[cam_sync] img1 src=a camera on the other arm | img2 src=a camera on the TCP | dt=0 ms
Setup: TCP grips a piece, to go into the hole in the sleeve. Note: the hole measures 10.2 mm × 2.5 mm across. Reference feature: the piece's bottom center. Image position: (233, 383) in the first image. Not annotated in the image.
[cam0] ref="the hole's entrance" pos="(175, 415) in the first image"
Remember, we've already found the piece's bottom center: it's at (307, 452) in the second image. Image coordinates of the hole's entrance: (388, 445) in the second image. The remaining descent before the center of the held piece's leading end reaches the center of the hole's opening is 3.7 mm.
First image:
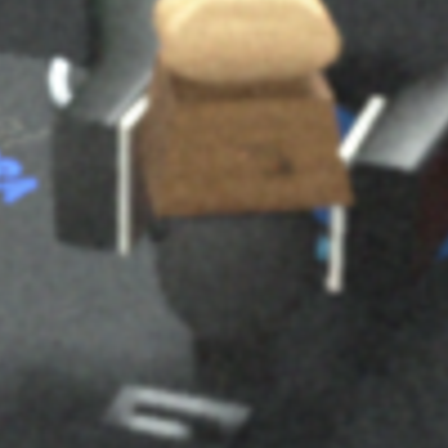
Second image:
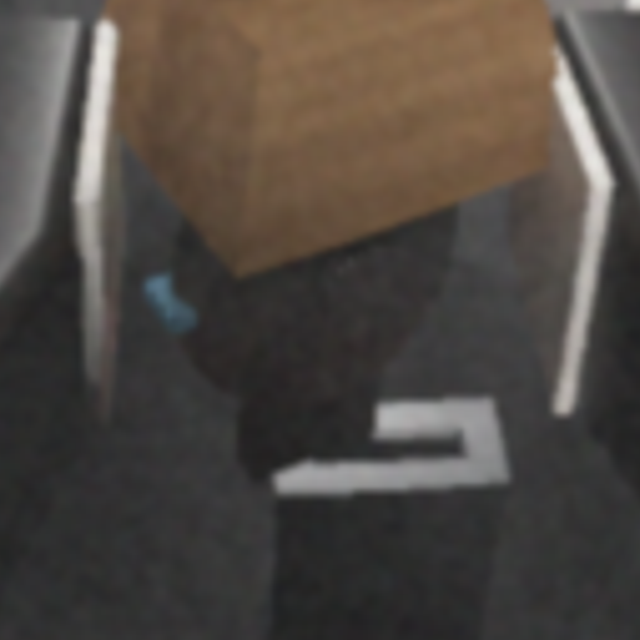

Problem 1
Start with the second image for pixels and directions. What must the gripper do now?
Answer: Twist the piece 26.5° clockwise, as seen from its top. Shift the piece 5.6 mm right and 4.5 mm away from the camera. Then guide it straight in.
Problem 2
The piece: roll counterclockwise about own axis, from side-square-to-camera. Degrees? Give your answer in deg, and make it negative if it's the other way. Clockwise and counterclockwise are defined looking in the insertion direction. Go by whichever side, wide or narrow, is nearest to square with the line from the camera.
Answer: +31.5
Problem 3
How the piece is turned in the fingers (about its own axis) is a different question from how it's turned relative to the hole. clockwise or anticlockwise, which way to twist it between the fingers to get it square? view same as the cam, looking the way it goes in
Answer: clockwise
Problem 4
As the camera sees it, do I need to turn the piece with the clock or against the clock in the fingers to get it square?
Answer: with
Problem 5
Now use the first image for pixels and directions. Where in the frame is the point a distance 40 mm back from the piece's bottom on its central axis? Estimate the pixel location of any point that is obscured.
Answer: (242, 82)
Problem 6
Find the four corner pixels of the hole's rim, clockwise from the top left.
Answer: (140, 402), (217, 417), (211, 428), (133, 412)
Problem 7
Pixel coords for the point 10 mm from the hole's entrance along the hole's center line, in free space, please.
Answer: (176, 346)
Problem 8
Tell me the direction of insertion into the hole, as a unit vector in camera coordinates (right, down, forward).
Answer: [0.00, 0.86, 0.51]
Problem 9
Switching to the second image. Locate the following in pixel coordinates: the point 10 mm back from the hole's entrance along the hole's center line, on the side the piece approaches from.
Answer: (397, 351)
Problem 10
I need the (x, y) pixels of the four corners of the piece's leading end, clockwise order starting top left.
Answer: (240, 464), (357, 421), (372, 438), (254, 483)
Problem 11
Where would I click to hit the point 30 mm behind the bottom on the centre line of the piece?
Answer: (323, 111)
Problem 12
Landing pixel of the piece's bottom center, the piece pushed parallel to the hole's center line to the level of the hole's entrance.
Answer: (305, 485)
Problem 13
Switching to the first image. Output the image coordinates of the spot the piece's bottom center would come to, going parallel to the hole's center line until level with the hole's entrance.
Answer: (232, 408)
